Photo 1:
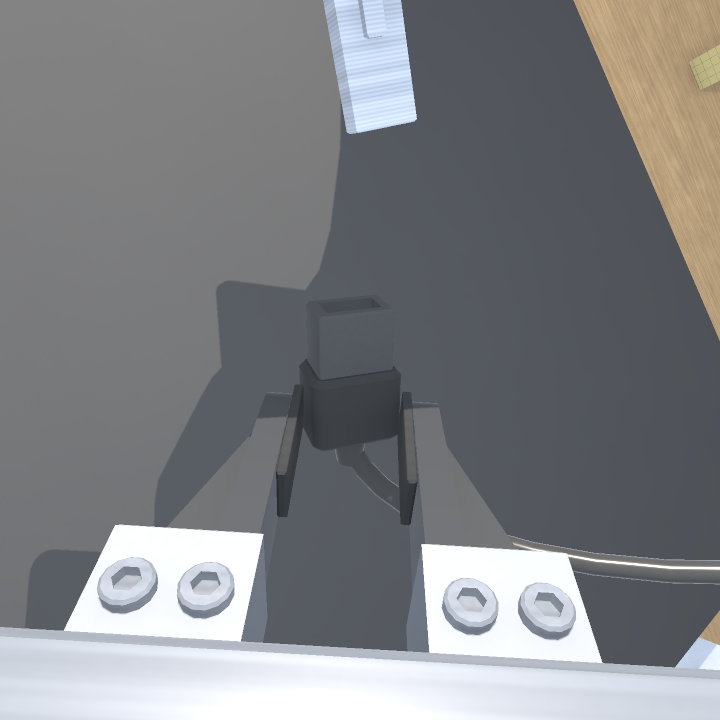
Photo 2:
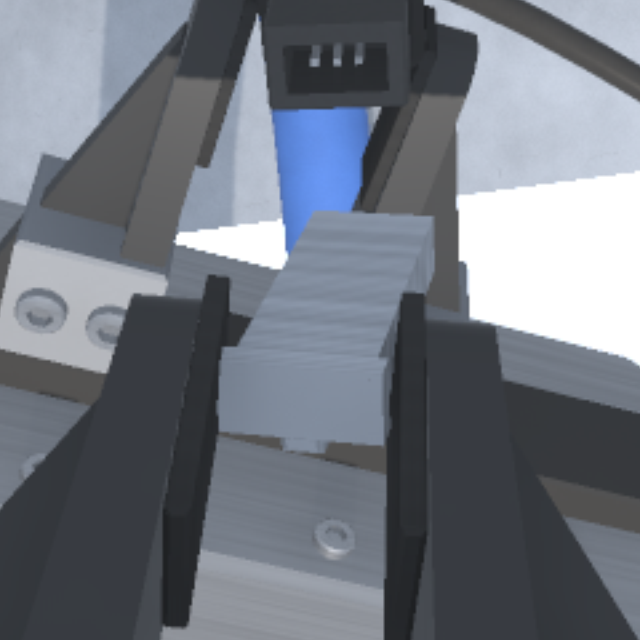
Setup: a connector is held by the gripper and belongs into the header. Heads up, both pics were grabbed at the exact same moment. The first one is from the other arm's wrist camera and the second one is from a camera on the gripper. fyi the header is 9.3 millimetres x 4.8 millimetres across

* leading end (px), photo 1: [381, 127]
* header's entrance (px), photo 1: [349, 305]
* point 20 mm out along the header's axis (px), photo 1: [350, 176]
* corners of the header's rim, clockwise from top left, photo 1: [318, 303], [371, 297], [381, 306], [326, 313]
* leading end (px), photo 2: [375, 238]
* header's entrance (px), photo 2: [336, 68]
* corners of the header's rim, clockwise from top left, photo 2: [282, 46], [386, 42], [389, 91], [286, 94]
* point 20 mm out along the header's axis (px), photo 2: [324, 175]
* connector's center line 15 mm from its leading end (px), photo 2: [331, 333]
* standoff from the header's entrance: 27 mm
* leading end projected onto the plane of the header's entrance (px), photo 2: [381, 86]
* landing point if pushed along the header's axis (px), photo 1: [377, 306]
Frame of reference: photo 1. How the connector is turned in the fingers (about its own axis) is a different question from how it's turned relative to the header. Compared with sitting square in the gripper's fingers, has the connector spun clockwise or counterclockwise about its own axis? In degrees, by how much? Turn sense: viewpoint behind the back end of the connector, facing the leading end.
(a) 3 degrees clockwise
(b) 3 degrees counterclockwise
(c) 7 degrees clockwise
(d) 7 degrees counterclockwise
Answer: d
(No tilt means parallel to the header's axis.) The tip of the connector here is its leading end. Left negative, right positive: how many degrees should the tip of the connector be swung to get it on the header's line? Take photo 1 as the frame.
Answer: -11°
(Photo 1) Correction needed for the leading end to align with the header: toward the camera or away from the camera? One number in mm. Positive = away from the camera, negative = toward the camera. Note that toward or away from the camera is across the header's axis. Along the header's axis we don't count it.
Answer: 0
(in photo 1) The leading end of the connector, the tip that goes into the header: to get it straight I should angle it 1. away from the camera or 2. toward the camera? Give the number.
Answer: 1
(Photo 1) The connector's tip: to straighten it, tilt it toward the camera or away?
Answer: Away, by 2°.
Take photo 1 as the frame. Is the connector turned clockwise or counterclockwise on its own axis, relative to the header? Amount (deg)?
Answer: 0 degrees
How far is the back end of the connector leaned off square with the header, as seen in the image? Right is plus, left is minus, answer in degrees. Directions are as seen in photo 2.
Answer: -10°
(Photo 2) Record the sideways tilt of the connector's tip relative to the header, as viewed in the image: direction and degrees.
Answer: Right, 10°
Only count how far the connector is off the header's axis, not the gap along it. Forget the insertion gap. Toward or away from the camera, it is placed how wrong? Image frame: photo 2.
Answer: Too far away from the camera
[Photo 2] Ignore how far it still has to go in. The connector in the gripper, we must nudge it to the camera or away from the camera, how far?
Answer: To the camera, 1 mm.
